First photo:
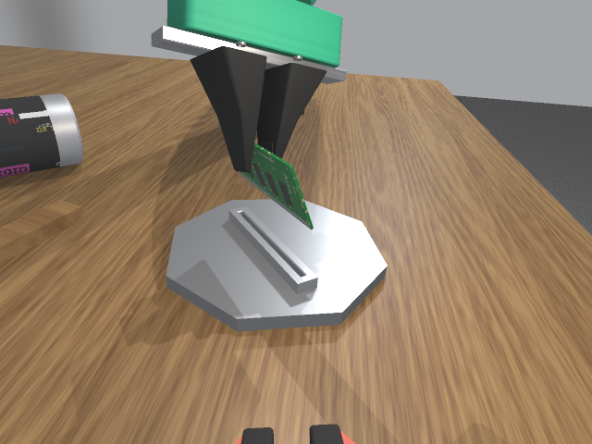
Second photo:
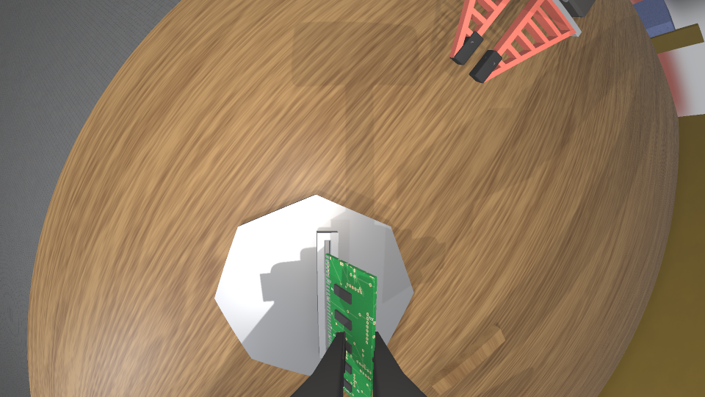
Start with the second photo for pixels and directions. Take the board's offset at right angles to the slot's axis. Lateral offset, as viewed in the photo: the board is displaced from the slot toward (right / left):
Left
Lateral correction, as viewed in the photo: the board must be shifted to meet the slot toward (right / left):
Right
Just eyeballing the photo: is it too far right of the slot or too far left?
It's too far left.
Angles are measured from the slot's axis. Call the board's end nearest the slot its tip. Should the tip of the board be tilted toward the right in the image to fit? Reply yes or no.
yes
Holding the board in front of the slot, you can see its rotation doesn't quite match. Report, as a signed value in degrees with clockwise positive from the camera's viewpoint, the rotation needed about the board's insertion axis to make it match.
+1.7 degrees
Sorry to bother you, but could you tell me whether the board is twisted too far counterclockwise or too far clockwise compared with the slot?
Counterclockwise
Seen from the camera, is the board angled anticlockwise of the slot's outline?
Yes
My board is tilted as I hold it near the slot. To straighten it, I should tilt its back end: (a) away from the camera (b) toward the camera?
b
